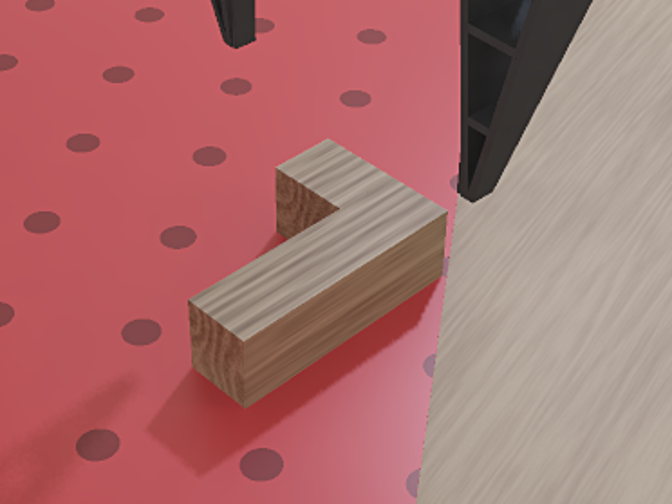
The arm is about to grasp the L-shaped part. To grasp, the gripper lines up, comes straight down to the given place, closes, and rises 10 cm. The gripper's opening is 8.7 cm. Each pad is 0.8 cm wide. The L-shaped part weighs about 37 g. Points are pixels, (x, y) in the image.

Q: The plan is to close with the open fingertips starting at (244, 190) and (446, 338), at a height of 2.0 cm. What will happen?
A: It's held firmly, and lifts cleanly.
